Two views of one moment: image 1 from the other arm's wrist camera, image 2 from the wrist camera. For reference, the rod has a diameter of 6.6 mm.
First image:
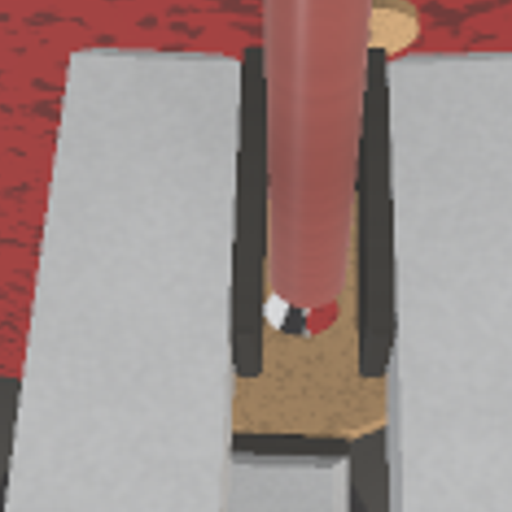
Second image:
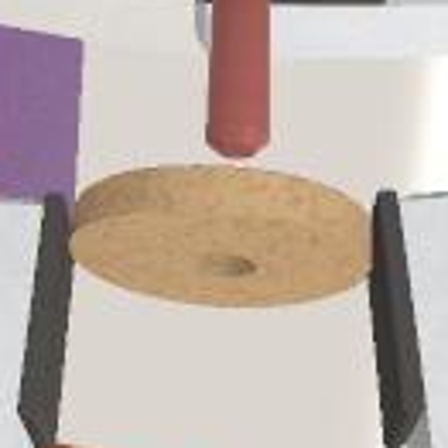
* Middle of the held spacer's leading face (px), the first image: (302, 302)
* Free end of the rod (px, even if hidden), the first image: (307, 282)
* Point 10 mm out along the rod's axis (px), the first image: (305, 318)
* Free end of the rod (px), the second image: (237, 151)
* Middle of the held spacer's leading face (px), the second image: (222, 223)
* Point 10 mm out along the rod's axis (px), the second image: (234, 239)
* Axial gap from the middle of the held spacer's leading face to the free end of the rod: 8.4 mm
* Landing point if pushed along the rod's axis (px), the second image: (225, 150)
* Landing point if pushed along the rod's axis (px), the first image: (303, 271)
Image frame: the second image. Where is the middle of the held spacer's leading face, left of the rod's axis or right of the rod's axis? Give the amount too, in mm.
Left, 1.2 mm
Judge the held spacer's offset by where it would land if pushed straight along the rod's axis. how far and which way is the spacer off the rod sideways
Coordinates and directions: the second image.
1.2 mm left
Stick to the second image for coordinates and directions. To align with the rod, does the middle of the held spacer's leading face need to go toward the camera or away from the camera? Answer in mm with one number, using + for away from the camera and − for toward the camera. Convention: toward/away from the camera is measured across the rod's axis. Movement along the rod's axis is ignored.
0.4
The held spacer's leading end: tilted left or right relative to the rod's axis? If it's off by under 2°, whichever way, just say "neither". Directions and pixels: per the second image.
Right
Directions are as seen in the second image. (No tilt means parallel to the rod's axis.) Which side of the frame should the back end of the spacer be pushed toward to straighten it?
Right
